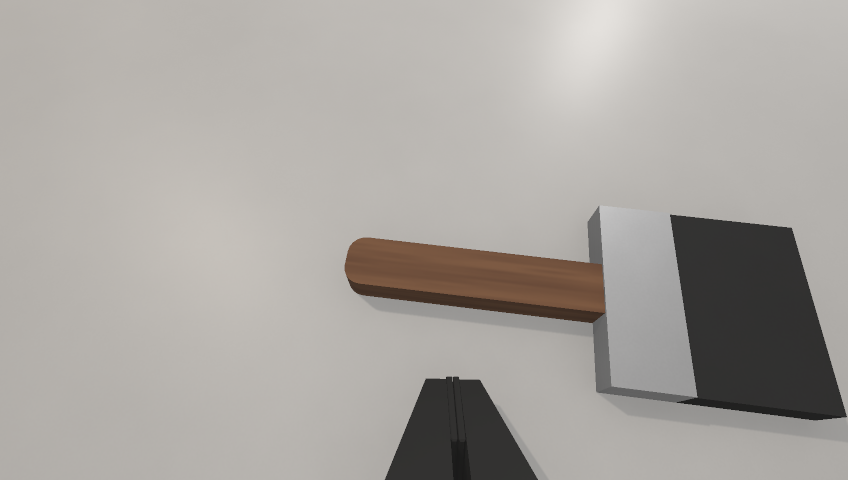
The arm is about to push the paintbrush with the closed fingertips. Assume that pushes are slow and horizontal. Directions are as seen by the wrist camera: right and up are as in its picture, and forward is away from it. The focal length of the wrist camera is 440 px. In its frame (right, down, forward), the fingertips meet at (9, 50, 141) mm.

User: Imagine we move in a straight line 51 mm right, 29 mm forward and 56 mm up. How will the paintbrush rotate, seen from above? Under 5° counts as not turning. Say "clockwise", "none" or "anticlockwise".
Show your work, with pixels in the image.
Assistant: The push goes from (451, 395) to (578, 225).
In the image, it goes mostly up.
The center of mass is at (625, 297).
The push's line passes left of the center of mass.
Pushing up, left of the center of mass, turns it clockwise.
Answer: clockwise
